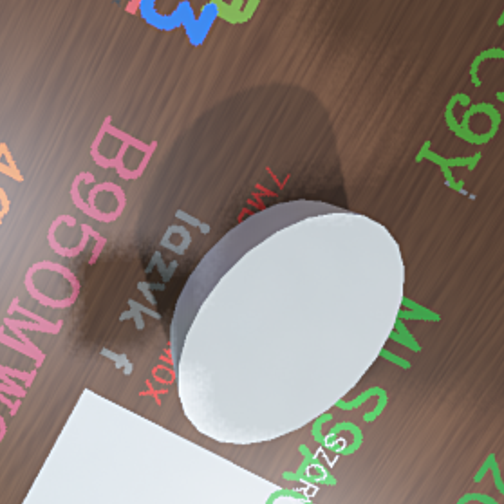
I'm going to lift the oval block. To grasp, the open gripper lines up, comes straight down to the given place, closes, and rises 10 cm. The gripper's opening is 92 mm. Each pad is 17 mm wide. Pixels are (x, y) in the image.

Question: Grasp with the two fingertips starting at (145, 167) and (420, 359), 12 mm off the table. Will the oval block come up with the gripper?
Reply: Yes.
